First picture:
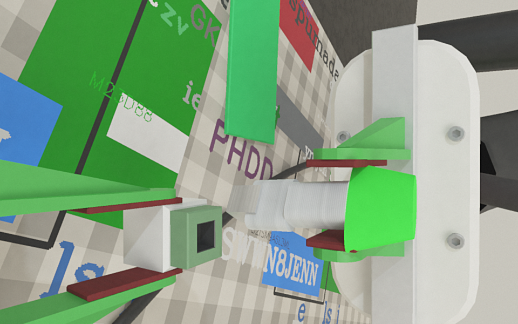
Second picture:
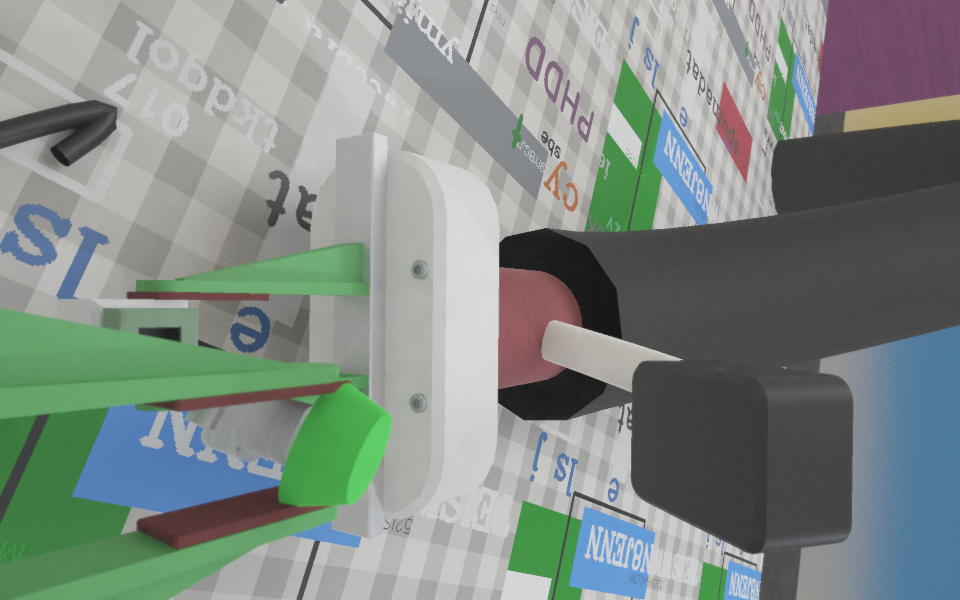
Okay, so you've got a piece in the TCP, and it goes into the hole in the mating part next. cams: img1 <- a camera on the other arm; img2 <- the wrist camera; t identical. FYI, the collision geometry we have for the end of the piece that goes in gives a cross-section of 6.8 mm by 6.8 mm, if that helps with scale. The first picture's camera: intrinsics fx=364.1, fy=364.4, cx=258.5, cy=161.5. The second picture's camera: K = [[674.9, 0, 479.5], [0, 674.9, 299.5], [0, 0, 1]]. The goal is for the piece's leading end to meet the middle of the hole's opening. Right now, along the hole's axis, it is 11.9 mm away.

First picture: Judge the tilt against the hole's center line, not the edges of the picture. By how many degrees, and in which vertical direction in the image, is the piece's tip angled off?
3° down
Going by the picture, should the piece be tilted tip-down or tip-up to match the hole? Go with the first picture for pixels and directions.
tip-up
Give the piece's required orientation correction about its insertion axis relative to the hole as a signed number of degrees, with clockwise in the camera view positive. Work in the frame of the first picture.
-30°
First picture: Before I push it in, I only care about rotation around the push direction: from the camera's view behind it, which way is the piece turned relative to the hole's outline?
Clockwise
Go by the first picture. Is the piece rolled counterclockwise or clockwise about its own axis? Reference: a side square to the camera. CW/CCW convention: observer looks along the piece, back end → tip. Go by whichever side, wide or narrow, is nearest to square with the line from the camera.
Clockwise
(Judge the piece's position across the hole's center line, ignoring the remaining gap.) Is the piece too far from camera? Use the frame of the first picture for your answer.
No
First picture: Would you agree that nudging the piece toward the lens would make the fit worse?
Yes
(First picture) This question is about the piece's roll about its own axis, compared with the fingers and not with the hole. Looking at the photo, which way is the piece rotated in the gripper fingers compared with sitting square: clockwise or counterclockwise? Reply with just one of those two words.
clockwise
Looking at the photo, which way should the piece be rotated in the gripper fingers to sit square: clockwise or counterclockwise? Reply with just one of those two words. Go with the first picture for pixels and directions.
counterclockwise
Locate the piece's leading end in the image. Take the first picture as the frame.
(236, 204)
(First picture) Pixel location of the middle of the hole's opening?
(206, 236)
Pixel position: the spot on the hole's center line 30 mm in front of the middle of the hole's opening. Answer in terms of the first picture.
(309, 250)
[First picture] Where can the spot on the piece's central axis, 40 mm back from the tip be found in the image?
(410, 206)
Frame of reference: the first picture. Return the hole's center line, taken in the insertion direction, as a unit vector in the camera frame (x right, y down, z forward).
[-0.85, 0.00, 0.52]
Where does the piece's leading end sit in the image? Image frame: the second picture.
(210, 408)
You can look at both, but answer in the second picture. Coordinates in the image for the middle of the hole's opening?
(160, 348)
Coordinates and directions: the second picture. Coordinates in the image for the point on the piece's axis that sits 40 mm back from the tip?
(366, 456)
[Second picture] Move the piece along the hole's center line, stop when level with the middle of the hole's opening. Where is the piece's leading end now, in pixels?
(175, 401)
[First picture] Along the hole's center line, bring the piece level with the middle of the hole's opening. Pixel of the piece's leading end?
(199, 201)
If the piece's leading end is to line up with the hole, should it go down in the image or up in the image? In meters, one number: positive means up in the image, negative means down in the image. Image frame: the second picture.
0.0088
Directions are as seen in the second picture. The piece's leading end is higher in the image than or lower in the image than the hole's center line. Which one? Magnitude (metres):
Lower, 0.0088 m
